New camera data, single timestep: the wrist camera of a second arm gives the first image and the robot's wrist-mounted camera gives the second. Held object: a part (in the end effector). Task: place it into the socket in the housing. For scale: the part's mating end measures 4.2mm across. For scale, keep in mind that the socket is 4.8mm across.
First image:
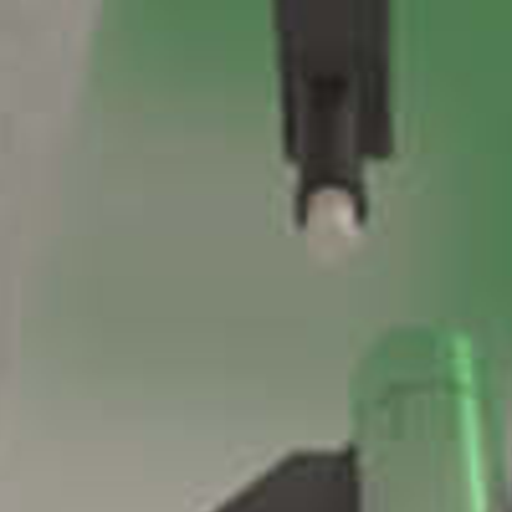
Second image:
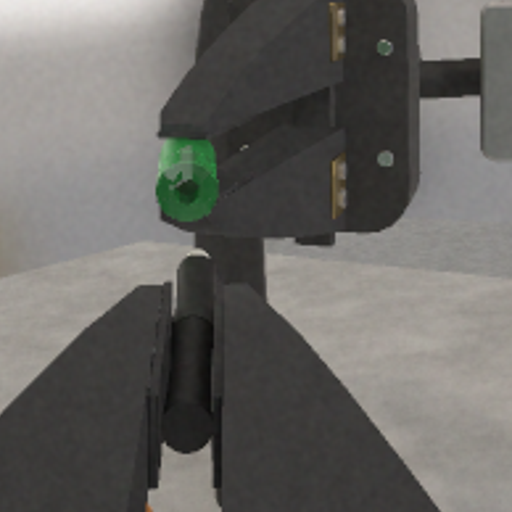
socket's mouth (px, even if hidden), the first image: (422, 381)
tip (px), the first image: (332, 246)
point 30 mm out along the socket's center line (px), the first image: (405, 171)
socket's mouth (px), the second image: (186, 191)
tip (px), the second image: (198, 260)
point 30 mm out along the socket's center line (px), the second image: (186, 249)
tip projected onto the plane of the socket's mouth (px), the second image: (197, 229)
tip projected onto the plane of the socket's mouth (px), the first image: (334, 366)

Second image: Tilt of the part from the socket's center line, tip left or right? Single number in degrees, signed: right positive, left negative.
2

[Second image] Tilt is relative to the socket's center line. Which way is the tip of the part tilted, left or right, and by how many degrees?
Right, 2 degrees

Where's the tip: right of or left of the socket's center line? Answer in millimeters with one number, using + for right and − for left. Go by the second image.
2

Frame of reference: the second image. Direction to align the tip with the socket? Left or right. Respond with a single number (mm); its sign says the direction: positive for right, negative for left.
-2

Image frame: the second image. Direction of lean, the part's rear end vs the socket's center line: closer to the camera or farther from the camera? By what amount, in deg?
0°

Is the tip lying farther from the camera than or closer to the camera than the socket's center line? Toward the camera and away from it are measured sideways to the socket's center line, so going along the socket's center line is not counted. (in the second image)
farther

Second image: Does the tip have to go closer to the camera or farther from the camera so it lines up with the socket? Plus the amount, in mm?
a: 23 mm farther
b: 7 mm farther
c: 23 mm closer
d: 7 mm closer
d
